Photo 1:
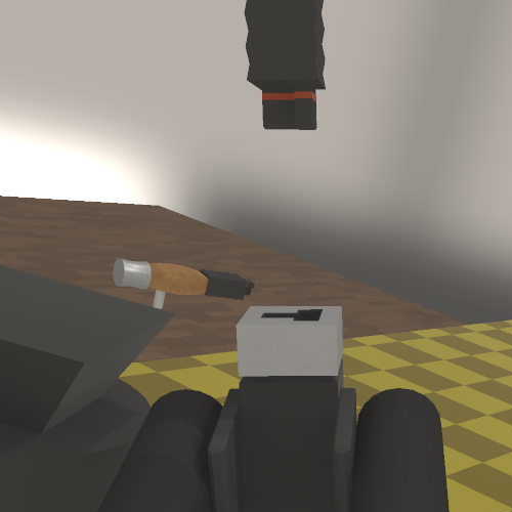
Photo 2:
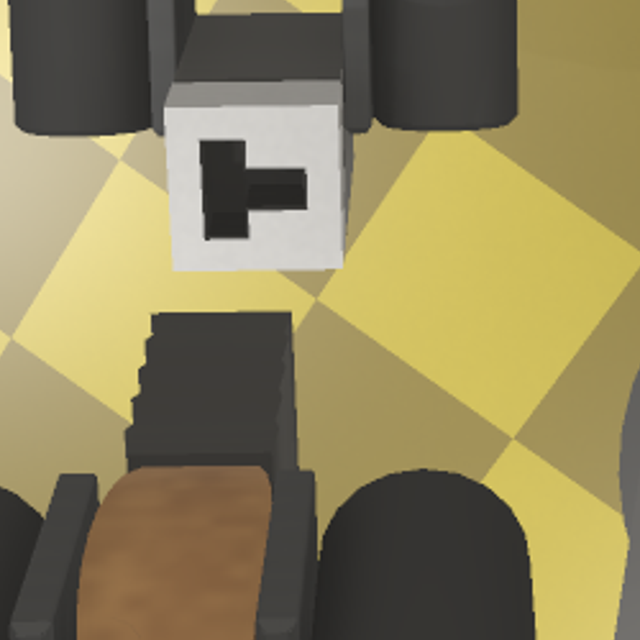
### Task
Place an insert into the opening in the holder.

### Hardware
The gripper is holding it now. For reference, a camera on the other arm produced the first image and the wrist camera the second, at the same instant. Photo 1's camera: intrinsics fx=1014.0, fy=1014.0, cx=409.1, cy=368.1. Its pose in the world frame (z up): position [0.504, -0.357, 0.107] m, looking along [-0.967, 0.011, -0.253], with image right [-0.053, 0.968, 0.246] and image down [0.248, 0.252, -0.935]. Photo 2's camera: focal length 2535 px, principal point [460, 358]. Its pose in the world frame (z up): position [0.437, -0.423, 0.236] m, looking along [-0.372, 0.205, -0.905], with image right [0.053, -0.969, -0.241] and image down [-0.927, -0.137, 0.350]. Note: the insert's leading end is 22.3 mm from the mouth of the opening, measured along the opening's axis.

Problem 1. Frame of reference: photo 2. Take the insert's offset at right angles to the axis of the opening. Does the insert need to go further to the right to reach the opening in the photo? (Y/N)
N
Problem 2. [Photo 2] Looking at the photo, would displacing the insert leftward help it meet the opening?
Yes
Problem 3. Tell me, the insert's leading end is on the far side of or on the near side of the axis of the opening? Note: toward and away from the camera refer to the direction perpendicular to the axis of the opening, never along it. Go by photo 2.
far side
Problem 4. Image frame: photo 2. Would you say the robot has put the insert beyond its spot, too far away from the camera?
Yes
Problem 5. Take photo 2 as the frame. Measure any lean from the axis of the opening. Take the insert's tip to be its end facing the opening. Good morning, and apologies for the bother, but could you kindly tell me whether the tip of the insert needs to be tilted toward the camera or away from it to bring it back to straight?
Away
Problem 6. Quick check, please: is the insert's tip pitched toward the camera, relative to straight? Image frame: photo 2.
Yes
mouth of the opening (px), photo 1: [291, 315]
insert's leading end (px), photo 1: [289, 129]
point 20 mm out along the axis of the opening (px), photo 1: [286, 149]
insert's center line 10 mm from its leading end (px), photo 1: [287, 43]
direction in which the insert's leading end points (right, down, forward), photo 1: [0.01, 0.98, 0.18]
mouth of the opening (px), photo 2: [254, 189]
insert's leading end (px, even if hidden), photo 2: [232, 369]
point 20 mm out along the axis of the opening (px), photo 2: [232, 290]
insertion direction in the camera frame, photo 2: [-0.01, -0.37, 0.93]
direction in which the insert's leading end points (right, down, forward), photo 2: [-0.01, -0.44, 0.90]
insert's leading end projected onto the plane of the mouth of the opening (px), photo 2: [256, 248]
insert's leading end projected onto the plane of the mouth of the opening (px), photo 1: [295, 308]
